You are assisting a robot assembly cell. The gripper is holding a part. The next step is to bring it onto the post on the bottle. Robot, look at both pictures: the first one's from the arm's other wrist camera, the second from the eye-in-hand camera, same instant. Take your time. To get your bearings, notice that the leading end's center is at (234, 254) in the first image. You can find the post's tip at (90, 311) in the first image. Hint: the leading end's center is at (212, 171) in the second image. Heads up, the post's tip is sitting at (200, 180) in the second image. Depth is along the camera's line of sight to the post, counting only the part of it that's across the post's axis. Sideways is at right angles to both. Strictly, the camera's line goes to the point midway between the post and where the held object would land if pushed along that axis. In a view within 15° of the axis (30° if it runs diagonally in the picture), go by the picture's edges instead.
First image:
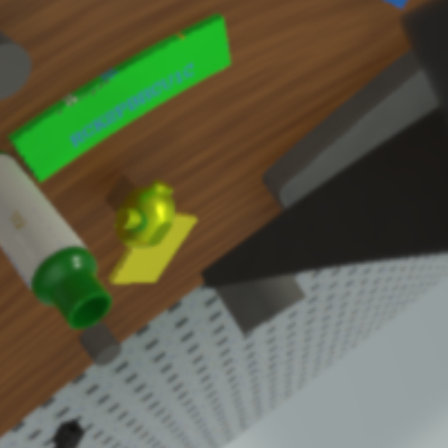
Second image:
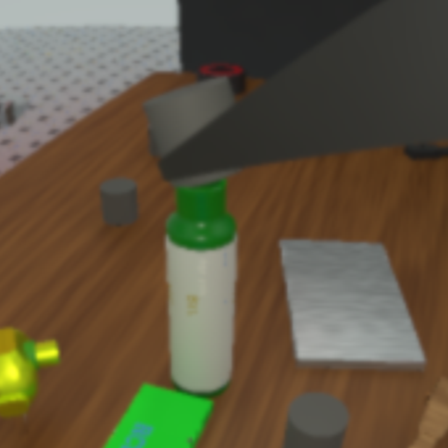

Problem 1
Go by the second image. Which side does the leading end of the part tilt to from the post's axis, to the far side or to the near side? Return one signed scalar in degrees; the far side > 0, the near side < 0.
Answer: -10.8
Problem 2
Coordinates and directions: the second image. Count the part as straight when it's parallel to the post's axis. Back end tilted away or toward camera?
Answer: away
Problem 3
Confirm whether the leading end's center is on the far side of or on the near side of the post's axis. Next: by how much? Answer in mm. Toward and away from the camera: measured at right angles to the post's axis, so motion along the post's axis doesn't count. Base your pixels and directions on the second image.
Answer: Near side, 43.3 mm
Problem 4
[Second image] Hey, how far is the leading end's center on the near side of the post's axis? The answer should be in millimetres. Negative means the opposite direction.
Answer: 43.3
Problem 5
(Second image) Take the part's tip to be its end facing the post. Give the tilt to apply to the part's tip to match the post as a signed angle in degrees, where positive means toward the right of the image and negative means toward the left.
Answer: -17.1°
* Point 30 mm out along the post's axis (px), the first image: (144, 384)
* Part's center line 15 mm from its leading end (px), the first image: (265, 301)
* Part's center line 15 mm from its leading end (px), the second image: (191, 110)
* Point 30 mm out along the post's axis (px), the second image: (199, 85)
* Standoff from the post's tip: 21.9 mm
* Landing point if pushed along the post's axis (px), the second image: (212, 253)
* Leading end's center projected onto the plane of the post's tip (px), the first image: (186, 205)
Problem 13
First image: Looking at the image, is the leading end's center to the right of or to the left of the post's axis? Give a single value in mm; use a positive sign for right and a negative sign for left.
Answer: 41.9
